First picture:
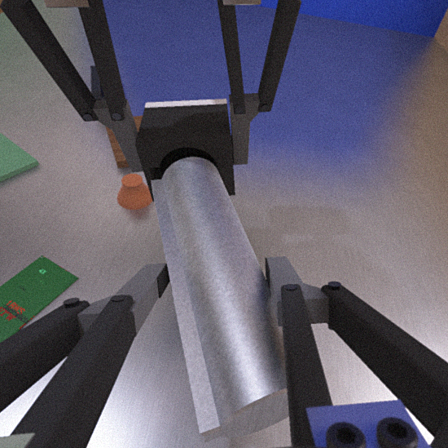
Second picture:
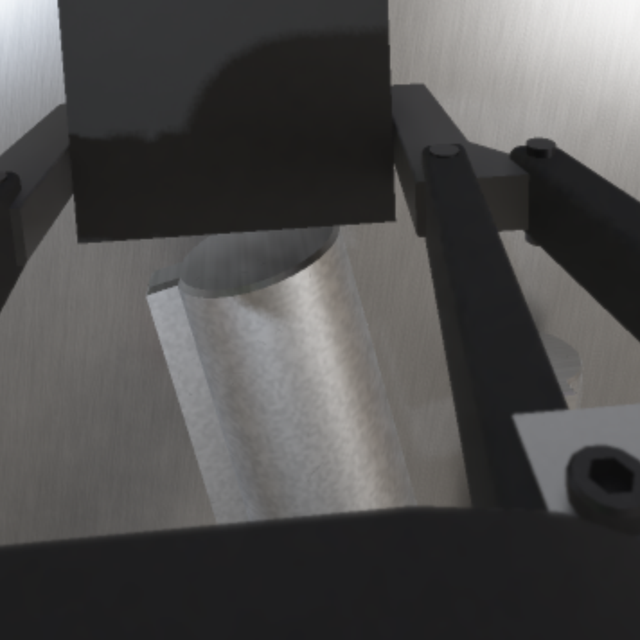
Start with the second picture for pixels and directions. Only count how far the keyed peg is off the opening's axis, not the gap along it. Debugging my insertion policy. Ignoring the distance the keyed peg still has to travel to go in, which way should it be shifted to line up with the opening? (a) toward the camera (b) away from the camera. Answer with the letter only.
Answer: b
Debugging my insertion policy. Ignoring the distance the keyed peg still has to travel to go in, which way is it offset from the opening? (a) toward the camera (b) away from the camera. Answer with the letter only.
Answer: a
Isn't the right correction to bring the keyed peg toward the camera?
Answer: No
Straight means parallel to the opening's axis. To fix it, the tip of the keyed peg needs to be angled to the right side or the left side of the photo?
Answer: It needs to be angled to the right side.
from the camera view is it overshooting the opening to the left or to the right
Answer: to the right
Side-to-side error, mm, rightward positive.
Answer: 1 mm
